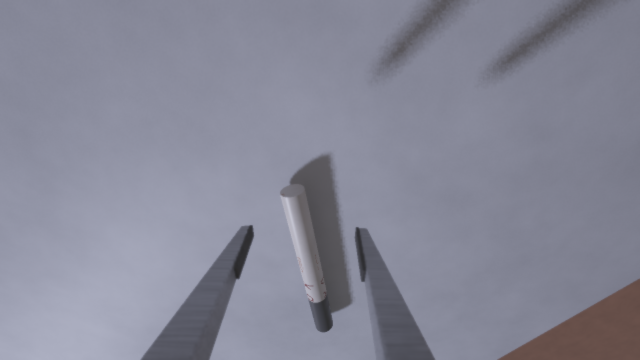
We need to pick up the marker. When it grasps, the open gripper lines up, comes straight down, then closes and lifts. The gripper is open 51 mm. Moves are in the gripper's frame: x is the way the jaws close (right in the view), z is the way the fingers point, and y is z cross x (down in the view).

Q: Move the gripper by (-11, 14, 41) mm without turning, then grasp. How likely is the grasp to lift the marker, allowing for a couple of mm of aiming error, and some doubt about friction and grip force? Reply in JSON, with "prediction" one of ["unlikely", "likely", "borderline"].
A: {"prediction": "borderline"}

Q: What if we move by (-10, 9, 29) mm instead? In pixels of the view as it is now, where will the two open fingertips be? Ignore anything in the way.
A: (249, 210) and (333, 212)

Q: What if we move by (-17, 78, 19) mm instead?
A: (247, 298) and (319, 299)

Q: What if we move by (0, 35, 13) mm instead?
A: (264, 260) and (348, 261)

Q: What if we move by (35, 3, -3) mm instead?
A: (323, 239) and (425, 241)

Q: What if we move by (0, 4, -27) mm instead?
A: (240, 278) and (360, 281)

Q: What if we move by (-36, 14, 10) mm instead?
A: (196, 236) and (287, 238)

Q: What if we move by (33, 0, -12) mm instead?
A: (318, 248) and (428, 250)

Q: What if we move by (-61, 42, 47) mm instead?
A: (191, 231) and (261, 233)
